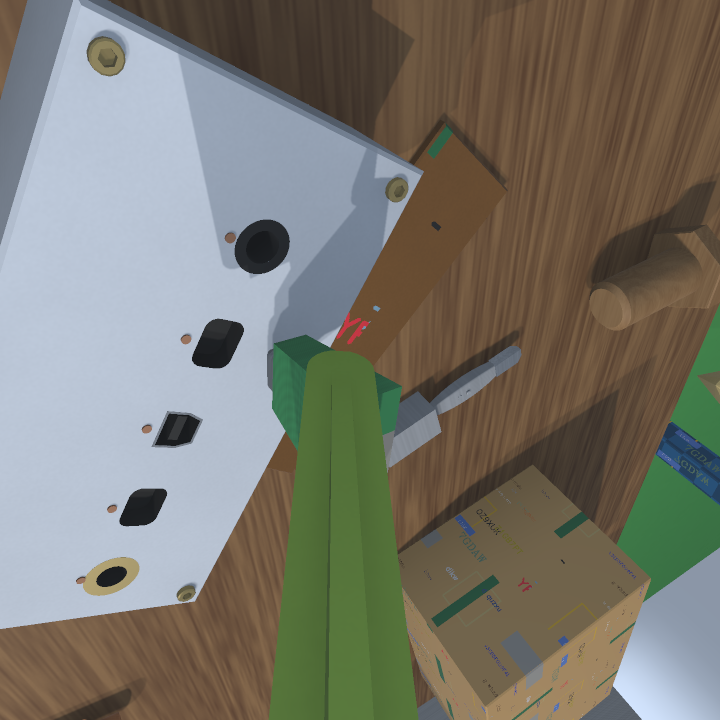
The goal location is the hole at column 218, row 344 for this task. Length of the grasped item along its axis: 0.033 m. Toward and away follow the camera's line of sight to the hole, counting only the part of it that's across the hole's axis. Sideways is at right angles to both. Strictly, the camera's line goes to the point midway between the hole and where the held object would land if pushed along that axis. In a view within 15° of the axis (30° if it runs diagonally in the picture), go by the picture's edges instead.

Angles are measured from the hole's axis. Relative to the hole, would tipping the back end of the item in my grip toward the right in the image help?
No
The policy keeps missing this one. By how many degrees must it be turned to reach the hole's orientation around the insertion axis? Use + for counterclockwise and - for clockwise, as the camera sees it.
-24°
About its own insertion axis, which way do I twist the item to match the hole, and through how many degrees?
Clockwise, through 24 degrees.
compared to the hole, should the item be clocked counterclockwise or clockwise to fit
clockwise
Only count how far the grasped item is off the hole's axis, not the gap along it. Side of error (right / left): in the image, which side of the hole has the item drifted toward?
Right
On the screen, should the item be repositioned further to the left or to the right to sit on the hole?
It should be repositioned further to the left.
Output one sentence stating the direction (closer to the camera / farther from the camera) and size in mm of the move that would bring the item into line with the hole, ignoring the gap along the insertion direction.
Move it 9.6 mm closer to the camera.
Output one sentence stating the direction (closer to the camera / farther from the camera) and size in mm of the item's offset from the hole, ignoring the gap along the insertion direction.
The item is 9.6 mm farther from the camera.
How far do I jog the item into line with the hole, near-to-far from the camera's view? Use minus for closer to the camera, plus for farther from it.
-9.6 mm
